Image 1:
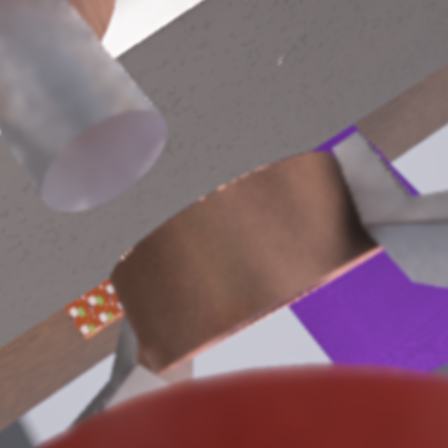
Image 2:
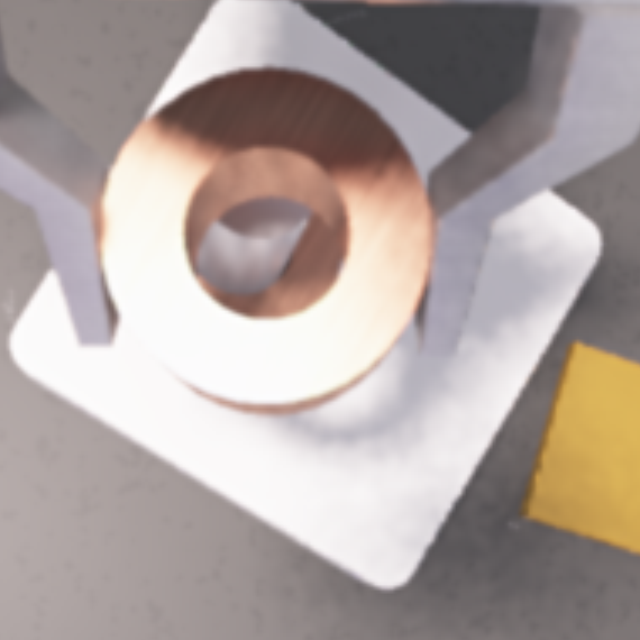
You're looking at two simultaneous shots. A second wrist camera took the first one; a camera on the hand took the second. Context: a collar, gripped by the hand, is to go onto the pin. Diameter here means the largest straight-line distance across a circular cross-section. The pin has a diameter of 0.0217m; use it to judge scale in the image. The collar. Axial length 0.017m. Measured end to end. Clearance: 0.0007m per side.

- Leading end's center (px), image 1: [223, 224]
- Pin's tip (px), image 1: [108, 164]
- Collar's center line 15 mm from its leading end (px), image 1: [266, 299]
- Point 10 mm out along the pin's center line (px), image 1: [144, 213]
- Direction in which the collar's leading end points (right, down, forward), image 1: [-0.48, -0.85, 0.24]
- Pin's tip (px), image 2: [257, 173]
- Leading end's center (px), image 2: [270, 272]
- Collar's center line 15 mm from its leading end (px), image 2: [267, 240]
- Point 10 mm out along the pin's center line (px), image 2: [265, 147]
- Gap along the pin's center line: 13 mm
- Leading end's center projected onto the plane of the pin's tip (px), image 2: [260, 295]
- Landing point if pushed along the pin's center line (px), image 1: [180, 169]
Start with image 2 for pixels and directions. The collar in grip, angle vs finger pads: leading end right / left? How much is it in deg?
0°
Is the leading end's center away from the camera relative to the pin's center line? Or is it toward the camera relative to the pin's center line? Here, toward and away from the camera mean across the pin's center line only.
Toward
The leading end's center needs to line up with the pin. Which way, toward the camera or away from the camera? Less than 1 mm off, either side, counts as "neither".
Away
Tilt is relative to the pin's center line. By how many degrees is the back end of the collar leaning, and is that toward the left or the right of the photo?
9°, toward the left.
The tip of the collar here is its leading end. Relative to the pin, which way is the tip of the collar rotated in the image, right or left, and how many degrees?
Right, 9 degrees
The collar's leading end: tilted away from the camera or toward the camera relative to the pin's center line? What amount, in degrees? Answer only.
Away, 3°
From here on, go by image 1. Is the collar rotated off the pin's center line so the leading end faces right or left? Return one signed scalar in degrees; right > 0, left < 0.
8
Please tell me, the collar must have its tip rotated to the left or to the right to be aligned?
To the left.
